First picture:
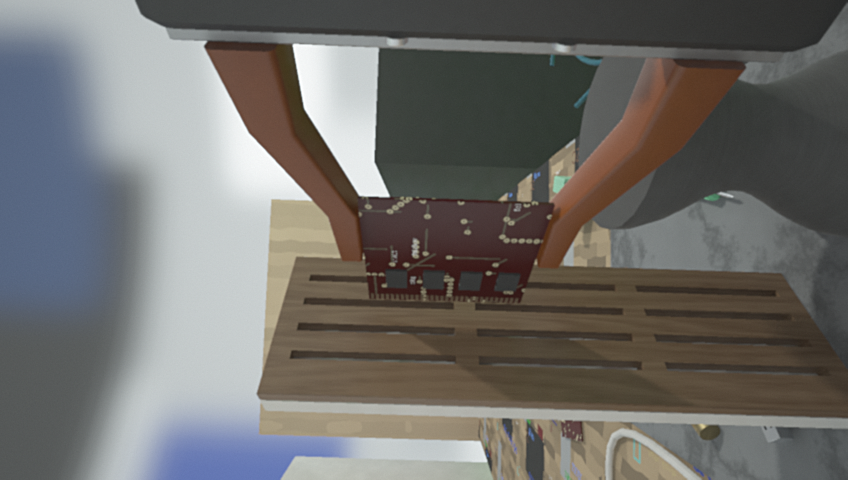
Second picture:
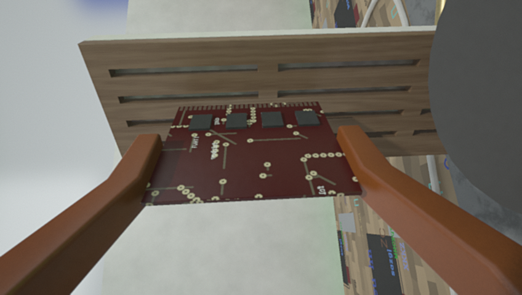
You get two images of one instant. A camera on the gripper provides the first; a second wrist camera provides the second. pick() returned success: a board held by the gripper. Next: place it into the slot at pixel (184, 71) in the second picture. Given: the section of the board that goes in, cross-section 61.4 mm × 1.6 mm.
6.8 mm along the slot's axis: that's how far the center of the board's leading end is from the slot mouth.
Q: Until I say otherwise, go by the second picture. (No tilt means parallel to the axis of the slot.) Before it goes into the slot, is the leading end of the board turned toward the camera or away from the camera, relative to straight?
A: toward
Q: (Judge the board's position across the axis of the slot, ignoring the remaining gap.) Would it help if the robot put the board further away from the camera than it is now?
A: No
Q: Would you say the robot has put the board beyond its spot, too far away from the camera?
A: Yes
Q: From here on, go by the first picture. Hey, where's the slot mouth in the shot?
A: [381, 280]
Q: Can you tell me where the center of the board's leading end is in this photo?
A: [444, 299]
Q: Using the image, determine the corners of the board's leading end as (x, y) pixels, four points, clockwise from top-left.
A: [372, 295], [517, 300], [517, 303], [371, 299]
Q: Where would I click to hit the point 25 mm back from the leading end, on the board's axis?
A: [449, 261]
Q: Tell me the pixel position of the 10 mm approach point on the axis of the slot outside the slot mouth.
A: [380, 265]
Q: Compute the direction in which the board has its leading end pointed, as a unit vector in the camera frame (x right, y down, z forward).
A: [-0.03, 0.66, 0.75]
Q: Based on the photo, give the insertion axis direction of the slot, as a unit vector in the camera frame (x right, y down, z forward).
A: [-0.03, 0.68, 0.73]
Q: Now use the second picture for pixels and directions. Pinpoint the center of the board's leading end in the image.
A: [249, 105]
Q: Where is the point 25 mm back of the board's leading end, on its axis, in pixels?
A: [250, 136]
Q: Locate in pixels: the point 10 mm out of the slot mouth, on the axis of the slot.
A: [180, 79]
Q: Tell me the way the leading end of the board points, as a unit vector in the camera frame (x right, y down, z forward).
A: [-0.06, -0.59, 0.80]
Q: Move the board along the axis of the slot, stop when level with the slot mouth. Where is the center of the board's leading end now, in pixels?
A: [249, 98]
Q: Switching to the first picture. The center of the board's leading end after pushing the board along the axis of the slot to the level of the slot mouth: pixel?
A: [443, 309]
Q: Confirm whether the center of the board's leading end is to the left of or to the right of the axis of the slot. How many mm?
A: 26.9 mm right
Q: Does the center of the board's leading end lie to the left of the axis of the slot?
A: No
